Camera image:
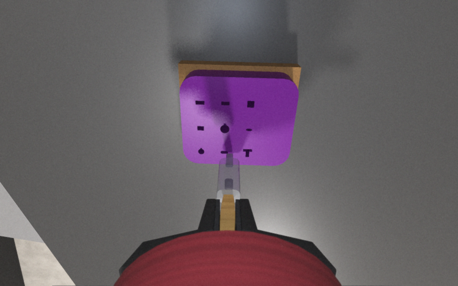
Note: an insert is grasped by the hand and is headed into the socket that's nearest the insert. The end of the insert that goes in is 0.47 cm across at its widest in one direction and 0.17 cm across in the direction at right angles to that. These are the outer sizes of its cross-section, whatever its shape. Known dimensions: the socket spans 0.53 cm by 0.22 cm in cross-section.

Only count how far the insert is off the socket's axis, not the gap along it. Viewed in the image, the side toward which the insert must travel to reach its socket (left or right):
Left
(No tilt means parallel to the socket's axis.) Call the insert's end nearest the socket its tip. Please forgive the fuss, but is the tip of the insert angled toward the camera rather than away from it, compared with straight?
No
